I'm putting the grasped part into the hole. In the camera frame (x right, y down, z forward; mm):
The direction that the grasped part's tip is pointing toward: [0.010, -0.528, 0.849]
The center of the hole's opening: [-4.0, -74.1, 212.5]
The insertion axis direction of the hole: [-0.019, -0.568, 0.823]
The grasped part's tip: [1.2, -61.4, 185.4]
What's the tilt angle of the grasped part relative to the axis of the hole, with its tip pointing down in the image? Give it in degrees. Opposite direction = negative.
3
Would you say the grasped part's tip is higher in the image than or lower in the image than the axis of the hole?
higher
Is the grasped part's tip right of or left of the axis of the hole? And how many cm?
right, 0.46 cm
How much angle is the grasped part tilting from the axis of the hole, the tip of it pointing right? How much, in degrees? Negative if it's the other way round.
2
